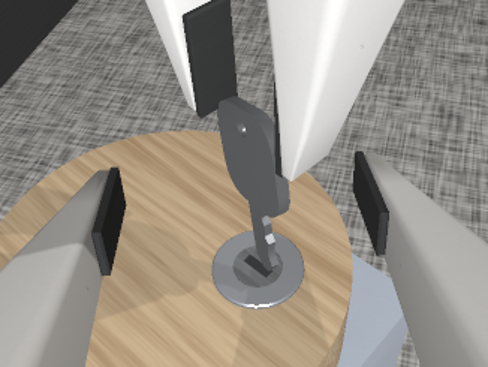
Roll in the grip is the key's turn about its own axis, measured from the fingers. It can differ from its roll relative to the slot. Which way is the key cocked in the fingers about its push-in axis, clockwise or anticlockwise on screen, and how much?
clockwise, 13°

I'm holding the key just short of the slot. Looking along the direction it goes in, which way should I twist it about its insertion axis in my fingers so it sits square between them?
Counterclockwise

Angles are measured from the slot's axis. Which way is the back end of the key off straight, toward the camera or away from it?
Away from the camera, by 18°.

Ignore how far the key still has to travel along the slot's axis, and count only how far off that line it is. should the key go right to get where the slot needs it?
no

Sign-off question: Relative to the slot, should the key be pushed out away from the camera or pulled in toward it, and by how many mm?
Out away from the camera, 6 mm

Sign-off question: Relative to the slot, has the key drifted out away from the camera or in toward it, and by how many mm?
In toward the camera, 6 mm

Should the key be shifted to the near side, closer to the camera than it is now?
No

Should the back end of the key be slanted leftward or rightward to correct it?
It should be slanted rightward.

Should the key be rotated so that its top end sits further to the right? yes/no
yes

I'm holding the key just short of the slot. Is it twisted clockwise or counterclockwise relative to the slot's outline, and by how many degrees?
Clockwise, 16 degrees.

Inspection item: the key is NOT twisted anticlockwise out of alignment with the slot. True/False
True

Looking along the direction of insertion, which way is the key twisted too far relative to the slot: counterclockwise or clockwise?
clockwise
